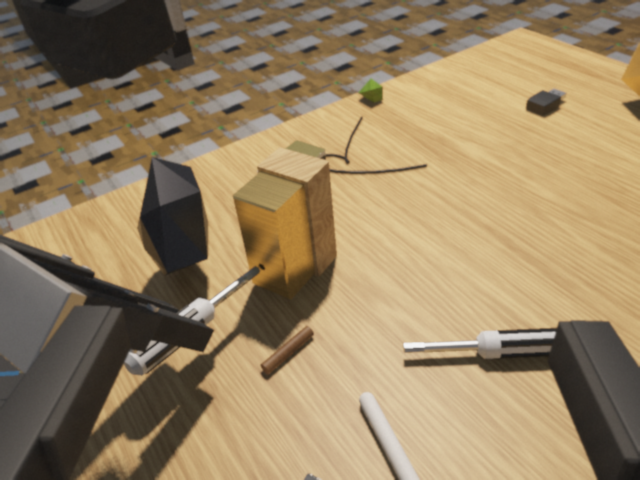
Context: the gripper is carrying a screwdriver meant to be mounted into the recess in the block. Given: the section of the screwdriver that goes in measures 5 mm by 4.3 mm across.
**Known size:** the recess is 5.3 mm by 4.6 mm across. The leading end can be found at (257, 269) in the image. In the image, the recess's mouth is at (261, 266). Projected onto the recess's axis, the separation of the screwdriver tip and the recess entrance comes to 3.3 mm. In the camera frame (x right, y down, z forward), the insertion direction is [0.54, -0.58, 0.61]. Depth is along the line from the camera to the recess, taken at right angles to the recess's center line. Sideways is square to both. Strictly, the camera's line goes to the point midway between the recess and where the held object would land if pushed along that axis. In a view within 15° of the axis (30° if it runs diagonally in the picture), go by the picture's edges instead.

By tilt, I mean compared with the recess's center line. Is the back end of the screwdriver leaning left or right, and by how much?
Left, 7°

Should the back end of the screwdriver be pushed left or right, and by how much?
Right, 7°

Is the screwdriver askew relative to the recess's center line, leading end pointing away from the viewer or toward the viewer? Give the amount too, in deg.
Away, 1°

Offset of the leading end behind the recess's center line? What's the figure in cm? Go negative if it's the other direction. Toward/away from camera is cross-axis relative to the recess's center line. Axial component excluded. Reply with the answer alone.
-0.05

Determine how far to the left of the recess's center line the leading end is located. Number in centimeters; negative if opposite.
0.08

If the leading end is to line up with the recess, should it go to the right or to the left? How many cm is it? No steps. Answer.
Right, 0.08 cm

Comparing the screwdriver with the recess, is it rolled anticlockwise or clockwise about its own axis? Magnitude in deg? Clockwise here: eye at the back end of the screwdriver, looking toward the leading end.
Unclear from this view: probably between 37° clockwise and 13° anticlockwise. I'd look again from closer, or from another side.
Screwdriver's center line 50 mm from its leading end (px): (189, 321)
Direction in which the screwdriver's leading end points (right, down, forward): [0.61, -0.49, 0.62]
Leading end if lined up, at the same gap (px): (258, 270)
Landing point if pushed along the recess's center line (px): (261, 265)
